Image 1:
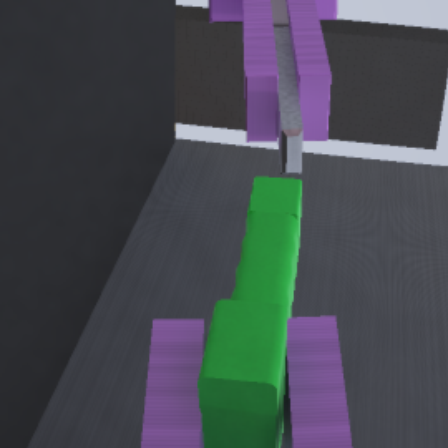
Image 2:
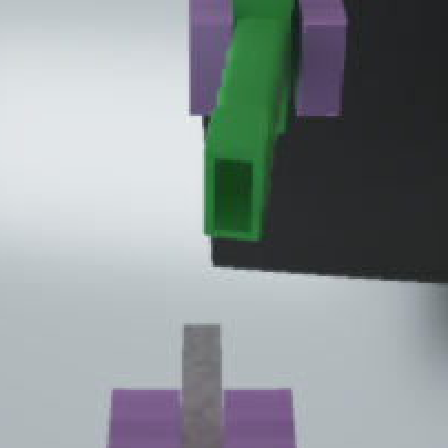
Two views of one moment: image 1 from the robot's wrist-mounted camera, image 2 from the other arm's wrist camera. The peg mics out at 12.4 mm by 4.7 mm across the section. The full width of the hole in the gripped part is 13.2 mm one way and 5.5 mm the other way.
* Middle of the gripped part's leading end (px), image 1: (277, 211)
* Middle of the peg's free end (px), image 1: (292, 154)
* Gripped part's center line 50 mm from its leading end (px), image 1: (243, 425)
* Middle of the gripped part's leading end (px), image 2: (233, 196)
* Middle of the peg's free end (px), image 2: (201, 351)
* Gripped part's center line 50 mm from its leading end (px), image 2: (264, 29)
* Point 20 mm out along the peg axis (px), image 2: (201, 251)
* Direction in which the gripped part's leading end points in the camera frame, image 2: [-0.14, 0.50, -0.86]
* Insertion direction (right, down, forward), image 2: [0.00, 0.49, -0.87]
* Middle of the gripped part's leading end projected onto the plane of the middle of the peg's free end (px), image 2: (237, 321)
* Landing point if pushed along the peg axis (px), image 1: (271, 134)
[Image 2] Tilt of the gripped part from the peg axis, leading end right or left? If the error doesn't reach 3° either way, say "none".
Left
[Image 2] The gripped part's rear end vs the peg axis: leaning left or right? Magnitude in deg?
Right, 8°
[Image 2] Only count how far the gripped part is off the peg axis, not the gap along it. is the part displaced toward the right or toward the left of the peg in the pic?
toward the right
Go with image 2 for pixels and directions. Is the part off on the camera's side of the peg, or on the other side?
the camera's side
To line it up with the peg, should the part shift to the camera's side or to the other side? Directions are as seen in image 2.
the other side
